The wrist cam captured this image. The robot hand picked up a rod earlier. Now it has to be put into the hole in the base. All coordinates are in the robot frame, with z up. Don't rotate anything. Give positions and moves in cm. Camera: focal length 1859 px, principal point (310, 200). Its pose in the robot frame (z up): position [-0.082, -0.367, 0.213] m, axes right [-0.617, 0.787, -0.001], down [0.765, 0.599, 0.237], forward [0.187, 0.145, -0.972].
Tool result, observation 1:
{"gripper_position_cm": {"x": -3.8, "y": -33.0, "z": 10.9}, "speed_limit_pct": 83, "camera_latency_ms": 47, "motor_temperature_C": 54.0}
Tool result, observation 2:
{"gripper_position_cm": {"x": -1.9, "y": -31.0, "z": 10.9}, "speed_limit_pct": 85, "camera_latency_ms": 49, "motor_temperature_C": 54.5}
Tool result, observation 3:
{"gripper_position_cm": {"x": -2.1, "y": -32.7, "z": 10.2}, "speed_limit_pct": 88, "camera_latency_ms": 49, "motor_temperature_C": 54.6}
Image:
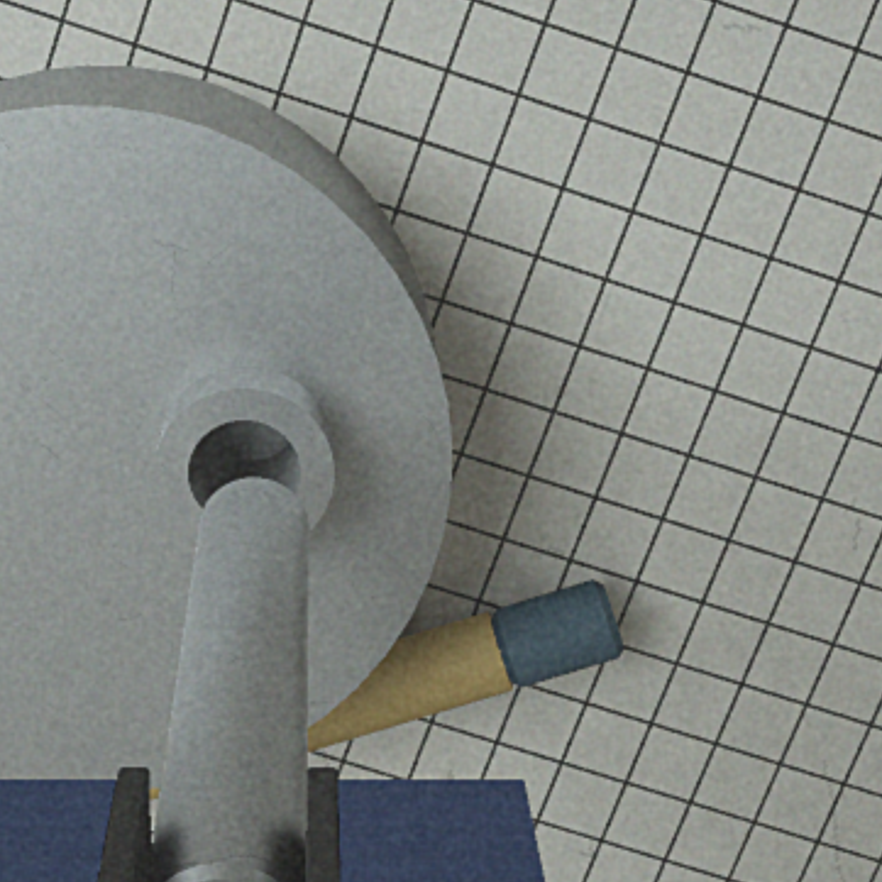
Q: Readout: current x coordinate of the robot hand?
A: -2.1 cm
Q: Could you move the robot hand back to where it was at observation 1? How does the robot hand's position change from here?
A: {"x": -1.7, "y": -0.3, "z": 0.7}
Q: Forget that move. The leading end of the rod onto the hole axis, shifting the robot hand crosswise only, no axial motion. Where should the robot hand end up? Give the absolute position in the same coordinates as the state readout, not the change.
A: {"x": -1.9, "y": -32.8, "z": 10.2}
